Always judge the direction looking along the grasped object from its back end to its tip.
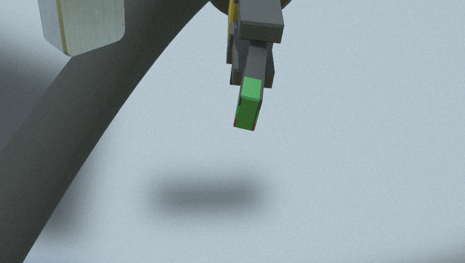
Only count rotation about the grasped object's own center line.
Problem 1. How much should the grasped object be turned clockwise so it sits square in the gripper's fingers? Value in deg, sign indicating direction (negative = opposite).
4

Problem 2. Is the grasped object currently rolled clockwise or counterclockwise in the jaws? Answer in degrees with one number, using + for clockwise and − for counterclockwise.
-4
